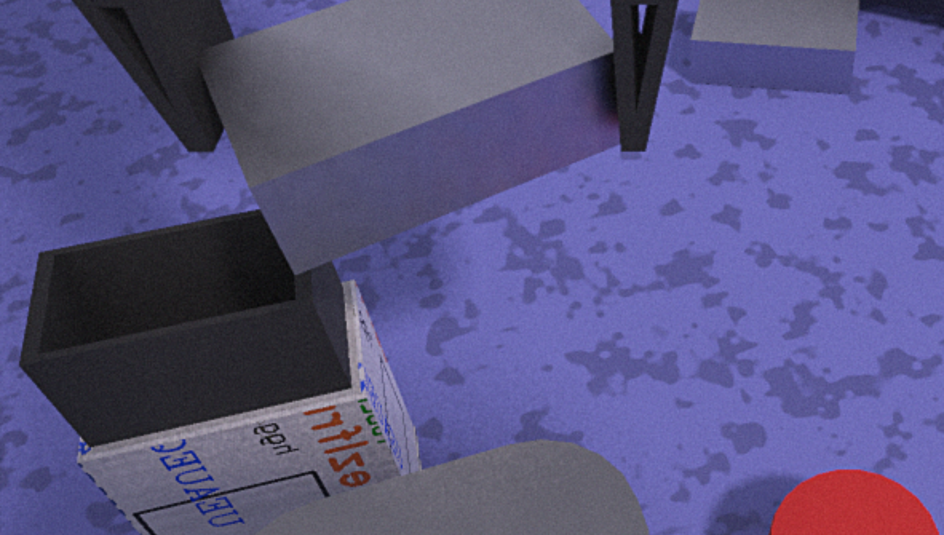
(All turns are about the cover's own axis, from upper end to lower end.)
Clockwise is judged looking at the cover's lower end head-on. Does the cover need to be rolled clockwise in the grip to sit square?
No
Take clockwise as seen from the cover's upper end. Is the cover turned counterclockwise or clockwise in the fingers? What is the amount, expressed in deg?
29 degrees counterclockwise
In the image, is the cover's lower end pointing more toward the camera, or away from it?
Away
